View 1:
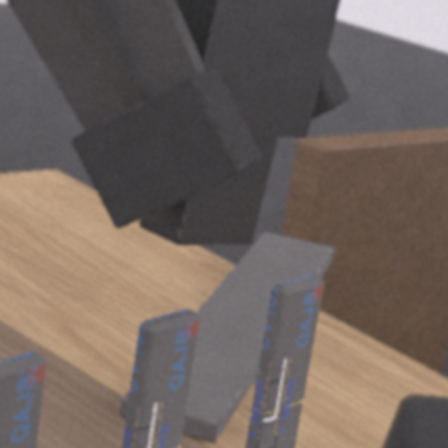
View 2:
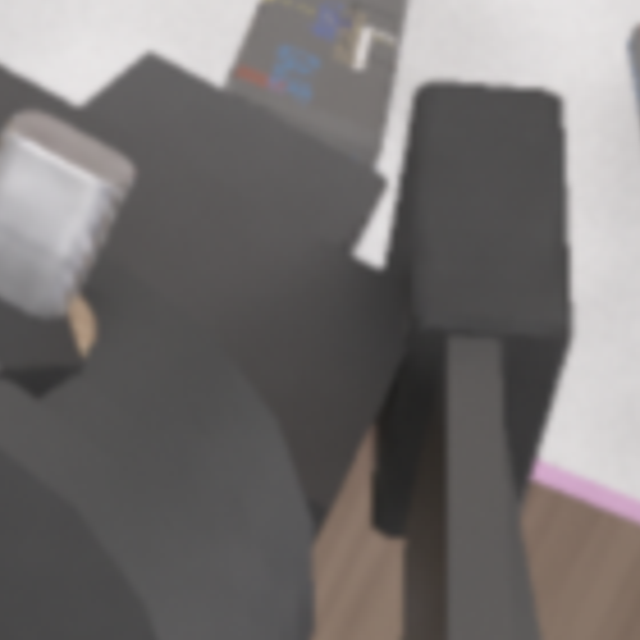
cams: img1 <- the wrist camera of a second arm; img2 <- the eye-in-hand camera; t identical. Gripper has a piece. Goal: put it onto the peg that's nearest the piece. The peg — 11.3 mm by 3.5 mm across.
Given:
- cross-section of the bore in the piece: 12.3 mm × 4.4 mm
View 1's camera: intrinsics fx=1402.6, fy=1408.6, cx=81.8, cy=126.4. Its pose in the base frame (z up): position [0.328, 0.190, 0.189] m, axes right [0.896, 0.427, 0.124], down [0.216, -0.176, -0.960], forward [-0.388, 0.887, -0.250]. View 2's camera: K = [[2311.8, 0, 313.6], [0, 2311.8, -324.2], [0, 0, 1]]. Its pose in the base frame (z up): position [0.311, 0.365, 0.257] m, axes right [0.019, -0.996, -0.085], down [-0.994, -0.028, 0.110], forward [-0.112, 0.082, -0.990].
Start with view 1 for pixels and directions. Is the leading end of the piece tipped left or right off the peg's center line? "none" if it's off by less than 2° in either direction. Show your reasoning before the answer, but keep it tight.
Leading end at (195, 236)
30 mm back along its center line: (242, 40)
If it were straight, that would be at (225, 39)
The difference has a component of 16.7 px right
At about 6.92 px/mm, that's 16.7 / 6.92 = 2.4 mm
Its rear end leans asin(2.4 / 30) = 5° that way, so its leading end points left
Final answer: left
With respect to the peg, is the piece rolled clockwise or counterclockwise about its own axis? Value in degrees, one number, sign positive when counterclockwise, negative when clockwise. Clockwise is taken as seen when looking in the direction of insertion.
-4
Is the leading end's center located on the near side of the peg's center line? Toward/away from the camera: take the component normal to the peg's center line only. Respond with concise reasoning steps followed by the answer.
View 1: leading end at (195, 236), peg at (171, 316)
View 2: leading end at (237, 175), peg at (297, 132)
Let g be the gap along the axis, d the offset away from view 1's camera, and s the offset to the right in view 1
s ≈ 1.9 mm
In view 1 it looks 12.3 mm out along the axis: 0.93 g + 0.37 d = 12.3
In view 2 it looks -2.7 mm across the axis (right is positive): -0.83 d - 0.55 s = -2.7
Solving: g = 12.4 mm, d = 2.0 mm
Final answer: no
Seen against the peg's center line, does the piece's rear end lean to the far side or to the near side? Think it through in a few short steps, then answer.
If it were straight, the piece would be seen about 72° from end-on
It's seen about 77° from end-on
Its rear end leans 77 - 72 = 5° to the far side, so its leading end points to the near side
Final answer: far side
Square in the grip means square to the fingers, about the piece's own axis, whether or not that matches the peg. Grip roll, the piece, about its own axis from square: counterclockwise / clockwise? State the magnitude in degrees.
20° clockwise
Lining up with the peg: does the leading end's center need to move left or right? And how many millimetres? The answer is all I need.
1.9 mm left
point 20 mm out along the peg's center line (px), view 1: (190, 189)
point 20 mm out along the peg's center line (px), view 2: (264, 240)
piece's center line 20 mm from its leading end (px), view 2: (148, 280)
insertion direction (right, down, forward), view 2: [0.08, -0.11, 0.99]
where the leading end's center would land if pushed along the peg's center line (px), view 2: (260, 113)
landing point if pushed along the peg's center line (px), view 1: (184, 313)
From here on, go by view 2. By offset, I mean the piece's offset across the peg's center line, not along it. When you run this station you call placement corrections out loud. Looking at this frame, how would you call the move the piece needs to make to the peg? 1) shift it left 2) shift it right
2
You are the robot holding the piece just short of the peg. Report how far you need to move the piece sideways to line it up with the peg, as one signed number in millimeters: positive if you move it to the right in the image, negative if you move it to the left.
+2.7 mm
